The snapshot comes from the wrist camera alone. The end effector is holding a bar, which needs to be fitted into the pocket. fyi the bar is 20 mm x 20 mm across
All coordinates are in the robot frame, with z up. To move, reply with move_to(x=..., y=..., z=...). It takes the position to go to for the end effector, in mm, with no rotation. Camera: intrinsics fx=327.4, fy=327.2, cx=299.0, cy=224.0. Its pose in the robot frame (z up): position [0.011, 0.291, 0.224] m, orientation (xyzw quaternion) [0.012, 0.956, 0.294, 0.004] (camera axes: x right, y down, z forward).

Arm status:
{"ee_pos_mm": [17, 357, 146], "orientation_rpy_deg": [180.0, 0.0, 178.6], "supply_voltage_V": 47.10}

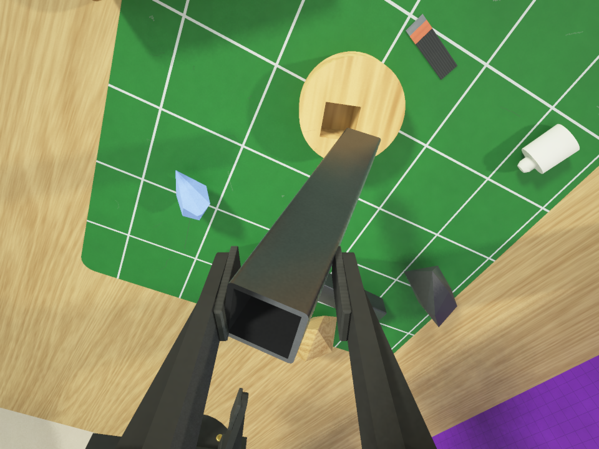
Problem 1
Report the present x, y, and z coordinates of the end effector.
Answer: [17, 357, 146]

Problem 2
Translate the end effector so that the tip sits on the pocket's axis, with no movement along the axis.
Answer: move_to(x=25, y=350, z=146)
